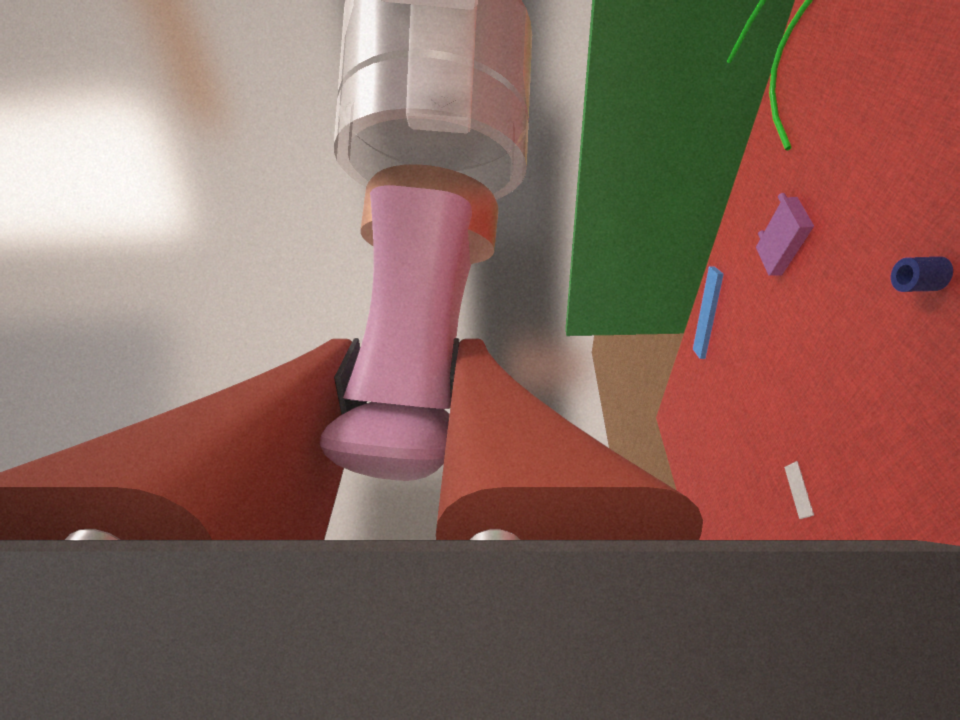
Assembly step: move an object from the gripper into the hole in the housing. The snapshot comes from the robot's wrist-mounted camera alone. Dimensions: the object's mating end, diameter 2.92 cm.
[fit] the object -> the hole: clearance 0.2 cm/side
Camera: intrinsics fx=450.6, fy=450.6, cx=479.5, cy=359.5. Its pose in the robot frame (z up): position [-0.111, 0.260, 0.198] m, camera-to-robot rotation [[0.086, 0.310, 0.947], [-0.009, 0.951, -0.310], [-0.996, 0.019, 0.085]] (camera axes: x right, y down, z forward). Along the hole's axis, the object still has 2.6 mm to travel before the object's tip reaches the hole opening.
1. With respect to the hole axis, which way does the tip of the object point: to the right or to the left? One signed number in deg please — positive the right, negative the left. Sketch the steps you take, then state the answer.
Tip at [433, 197]
50 mm back along its center line: [407, 422]
If it were straight, that would be at [420, 423]
The difference has a component of 13.6 px to the left
At about 4.73 px/mm, that's 13.6 / 4.73 = 2.9 mm
Its tail end leans asin(2.9 / 50) = 3° that way, so its tip points to the right
So: 3

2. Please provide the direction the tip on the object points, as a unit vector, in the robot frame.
[-0.22, -0.97, -0.12]

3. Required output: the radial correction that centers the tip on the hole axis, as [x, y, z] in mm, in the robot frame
[-7.7, 1.9, -1.0]

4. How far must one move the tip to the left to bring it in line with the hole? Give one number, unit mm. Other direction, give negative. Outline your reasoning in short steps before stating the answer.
Tip at [433, 197], hole at [432, 167]
Gap along the axis ≈ 2.6 mm
Pushed straight in, it lands at [434, 185]
Its miss has a component of 3.4 px to the right
Scale that way ≈ 4.72 px/mm
Offset = 3.4 / 4.72 = 0.7 mm
So: 0.7

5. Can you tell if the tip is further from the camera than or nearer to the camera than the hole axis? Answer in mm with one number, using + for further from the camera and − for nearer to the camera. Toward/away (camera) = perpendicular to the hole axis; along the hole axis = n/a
8.0

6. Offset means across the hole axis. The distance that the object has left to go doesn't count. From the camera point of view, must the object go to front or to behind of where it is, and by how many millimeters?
To front, 8.0 mm

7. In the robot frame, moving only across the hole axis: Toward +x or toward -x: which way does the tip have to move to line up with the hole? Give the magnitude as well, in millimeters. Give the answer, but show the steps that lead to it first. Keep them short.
Move to the right ≈ -0.7 mm, along [0.22, 0.01, -0.97]
Move further from the camera ≈ -8.0 mm, along [0.95, -0.24, 0.21]
x: -0.7 × 0.22 + -8.0 × 0.95 = -7.8 mm
So: 7.8 mm -x

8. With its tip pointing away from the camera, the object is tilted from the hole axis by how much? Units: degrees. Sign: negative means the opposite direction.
0

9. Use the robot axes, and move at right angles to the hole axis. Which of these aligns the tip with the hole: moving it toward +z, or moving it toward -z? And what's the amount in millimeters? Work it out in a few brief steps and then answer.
Move to the right ≈ -0.7 mm, along [0.22, 0.01, -0.97]
Move further from the camera ≈ -8.0 mm, along [0.95, -0.24, 0.21]
z: -0.7 × -0.97 + -8.0 × 0.21 = -1.0 mm
So: 1.0 mm -z

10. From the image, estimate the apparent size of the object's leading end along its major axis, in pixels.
127

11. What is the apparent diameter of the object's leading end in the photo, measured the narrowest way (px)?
54

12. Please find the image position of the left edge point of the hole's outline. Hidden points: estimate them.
[348, 158]

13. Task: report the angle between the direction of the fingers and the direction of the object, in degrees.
54

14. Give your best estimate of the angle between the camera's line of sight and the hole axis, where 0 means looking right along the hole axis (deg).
63
